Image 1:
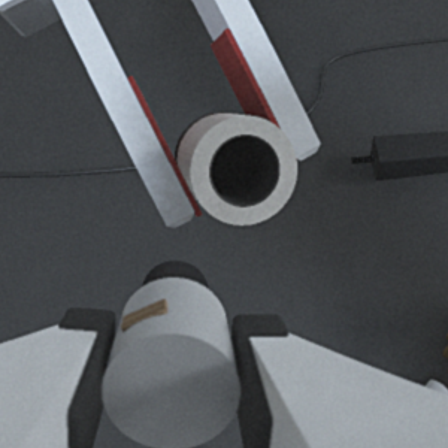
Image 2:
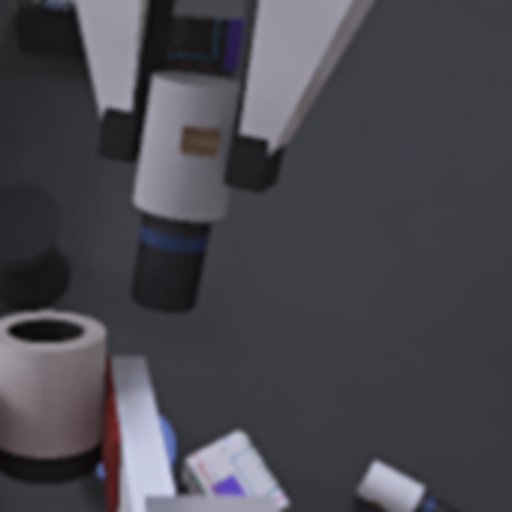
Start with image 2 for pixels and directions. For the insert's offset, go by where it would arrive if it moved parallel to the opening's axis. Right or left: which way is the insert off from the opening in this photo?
It's off to the right.

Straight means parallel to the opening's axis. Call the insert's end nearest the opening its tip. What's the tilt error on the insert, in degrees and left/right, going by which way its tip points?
7° left

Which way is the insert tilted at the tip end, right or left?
Left

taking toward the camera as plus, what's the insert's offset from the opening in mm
-16 mm

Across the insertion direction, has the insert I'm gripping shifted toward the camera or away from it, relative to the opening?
It has shifted away from the camera.

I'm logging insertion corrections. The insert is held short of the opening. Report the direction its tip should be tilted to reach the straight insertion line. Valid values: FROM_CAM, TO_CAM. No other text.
TO_CAM

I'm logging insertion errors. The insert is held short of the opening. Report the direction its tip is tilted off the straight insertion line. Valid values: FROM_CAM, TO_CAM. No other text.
FROM_CAM
